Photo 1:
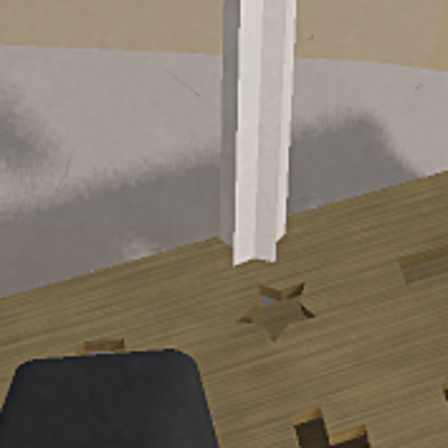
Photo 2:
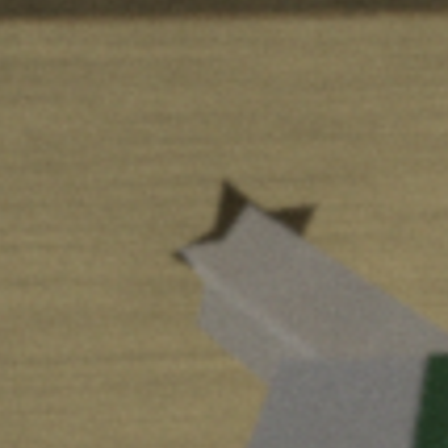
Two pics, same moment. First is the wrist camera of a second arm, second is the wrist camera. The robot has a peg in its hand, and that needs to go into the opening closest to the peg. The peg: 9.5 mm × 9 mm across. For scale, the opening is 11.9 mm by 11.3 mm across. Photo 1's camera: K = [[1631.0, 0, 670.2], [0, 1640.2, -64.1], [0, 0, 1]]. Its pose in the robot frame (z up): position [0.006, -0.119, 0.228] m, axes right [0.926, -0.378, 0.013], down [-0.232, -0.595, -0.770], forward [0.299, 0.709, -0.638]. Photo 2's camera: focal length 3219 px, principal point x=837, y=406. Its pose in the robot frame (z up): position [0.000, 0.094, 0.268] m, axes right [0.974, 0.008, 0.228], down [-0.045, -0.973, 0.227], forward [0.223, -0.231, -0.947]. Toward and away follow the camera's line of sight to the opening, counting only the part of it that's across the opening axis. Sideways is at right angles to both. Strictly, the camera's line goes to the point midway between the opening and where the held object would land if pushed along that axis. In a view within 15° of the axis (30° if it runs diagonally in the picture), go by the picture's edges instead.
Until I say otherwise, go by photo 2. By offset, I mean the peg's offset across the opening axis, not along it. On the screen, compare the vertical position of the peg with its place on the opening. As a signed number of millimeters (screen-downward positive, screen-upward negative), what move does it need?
+1 mm
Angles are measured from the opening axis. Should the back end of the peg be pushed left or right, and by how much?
Left, 10°
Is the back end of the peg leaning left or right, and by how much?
Right, 10°
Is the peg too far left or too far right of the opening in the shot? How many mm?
Left, 1 mm
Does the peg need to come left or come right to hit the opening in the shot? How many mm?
Right, 1 mm
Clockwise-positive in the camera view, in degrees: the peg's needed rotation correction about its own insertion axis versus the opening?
-26°
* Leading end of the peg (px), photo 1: x=252, y=243
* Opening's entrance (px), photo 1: x=278, y=309
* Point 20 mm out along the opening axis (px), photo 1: x=258, y=223
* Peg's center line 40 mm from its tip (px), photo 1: x=259, y=35
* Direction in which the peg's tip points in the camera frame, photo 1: [-0.17, 0.80, 0.57]
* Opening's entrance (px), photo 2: x=251, y=252
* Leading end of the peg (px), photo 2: x=242, y=273
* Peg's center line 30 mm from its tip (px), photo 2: x=350, y=351
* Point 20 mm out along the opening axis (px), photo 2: x=267, y=303
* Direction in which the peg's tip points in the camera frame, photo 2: [-0.39, -0.20, 0.90]
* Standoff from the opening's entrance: 15 mm
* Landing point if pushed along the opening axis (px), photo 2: x=232, y=237
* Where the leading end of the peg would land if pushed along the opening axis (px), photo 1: x=267, y=305
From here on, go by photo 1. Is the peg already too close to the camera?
No
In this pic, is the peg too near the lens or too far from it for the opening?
Too far
